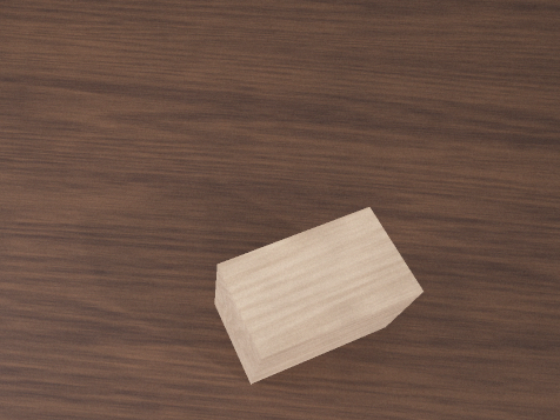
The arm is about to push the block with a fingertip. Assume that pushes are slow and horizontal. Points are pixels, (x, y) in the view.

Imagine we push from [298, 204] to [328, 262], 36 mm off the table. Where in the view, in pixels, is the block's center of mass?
[308, 298]

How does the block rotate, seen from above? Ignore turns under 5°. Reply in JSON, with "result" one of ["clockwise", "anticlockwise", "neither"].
{"result": "clockwise"}
